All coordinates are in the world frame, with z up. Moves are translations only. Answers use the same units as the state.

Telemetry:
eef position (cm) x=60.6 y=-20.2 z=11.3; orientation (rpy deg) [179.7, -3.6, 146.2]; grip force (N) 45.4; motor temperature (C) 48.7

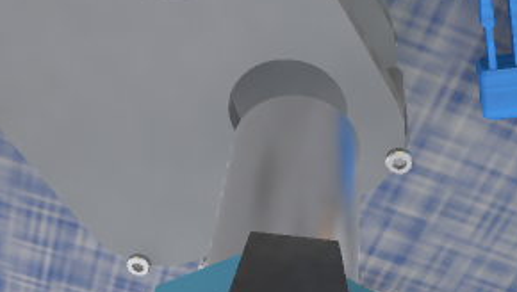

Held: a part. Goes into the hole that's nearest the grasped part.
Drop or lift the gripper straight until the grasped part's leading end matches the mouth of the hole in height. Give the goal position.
x=60.6 y=-20.2 z=10.0

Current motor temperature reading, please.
48.7 C

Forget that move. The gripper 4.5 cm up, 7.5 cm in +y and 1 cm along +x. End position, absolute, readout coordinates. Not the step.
x=61.6 y=-12.7 z=15.8
